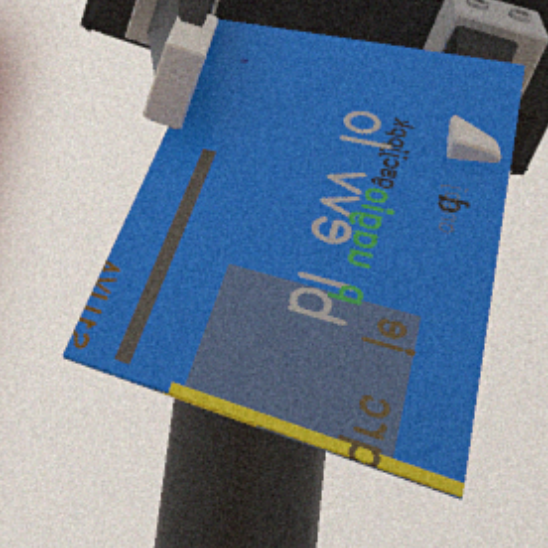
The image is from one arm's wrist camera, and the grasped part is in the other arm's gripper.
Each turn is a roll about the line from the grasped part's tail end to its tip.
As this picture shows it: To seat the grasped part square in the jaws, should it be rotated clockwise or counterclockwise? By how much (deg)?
clockwise, 16 deg
